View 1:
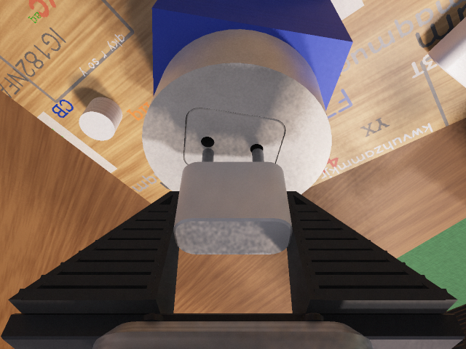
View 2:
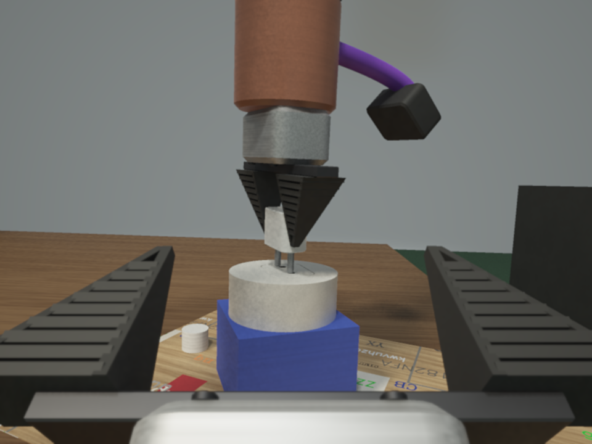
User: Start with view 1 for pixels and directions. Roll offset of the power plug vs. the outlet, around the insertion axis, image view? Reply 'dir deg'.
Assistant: ccw 8

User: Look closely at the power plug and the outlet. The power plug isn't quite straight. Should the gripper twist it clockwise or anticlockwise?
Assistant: clockwise

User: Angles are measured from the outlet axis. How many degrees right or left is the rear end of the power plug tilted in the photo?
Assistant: 3° right.

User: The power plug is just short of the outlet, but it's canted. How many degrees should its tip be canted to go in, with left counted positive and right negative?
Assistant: -3°

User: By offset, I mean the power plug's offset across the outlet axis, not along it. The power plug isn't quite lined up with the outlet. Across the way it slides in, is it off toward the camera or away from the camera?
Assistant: away

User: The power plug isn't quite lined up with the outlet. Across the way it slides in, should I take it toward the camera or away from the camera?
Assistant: toward
